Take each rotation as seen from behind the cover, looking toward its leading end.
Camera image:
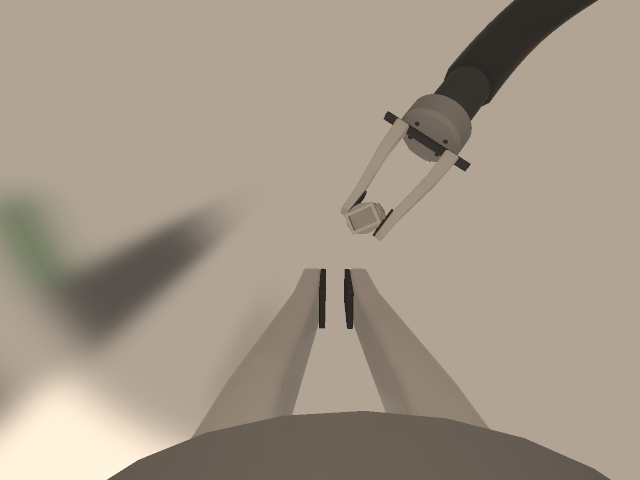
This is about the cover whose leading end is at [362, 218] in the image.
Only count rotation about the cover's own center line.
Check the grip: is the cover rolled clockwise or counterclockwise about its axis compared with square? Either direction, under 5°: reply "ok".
Counterclockwise

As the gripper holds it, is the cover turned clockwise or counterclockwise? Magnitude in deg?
31.9° counterclockwise
